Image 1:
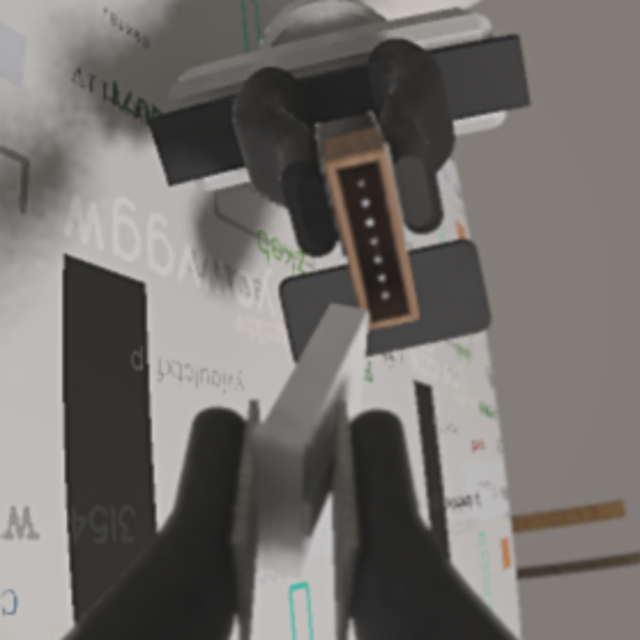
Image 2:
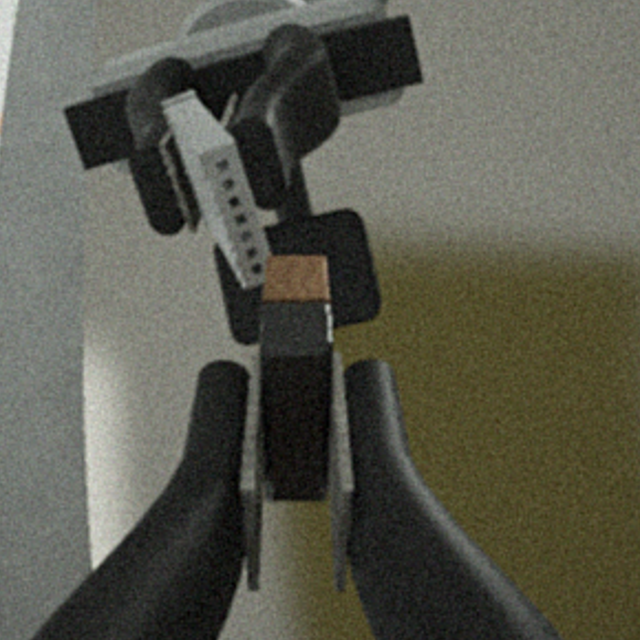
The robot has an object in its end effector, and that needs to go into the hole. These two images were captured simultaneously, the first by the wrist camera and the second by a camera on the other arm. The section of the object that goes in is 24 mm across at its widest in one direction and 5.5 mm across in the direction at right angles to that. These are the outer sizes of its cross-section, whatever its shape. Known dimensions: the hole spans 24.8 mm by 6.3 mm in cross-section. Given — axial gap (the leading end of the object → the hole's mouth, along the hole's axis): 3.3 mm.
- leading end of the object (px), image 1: (346, 372)
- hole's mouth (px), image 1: (375, 245)
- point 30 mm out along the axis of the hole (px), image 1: (400, 356)
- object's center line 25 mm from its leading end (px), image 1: (290, 488)
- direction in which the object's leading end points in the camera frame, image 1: [0.35, -0.52, 0.78]
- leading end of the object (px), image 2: (240, 219)
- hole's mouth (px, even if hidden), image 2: (296, 333)
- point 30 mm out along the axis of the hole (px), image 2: (295, 249)
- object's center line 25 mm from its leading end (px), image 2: (203, 166)
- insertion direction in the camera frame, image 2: [-0.01, 0.45, -0.89]
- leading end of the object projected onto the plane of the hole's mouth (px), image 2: (238, 228)
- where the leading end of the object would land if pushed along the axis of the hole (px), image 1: (345, 360)
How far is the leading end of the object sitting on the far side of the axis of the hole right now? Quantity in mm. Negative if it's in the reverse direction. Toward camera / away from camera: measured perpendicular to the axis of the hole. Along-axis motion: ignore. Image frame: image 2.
-17
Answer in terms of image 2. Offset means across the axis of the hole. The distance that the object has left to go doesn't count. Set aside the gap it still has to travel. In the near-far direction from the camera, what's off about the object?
It's too near the camera.
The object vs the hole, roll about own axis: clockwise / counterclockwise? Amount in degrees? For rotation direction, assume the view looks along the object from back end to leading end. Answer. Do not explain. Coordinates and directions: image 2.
clockwise, 15°
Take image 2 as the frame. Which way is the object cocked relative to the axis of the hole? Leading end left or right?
right
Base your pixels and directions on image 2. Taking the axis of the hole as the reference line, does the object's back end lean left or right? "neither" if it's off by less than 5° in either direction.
left
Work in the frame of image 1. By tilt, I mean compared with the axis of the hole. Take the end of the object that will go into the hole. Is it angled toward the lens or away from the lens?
Toward the lens
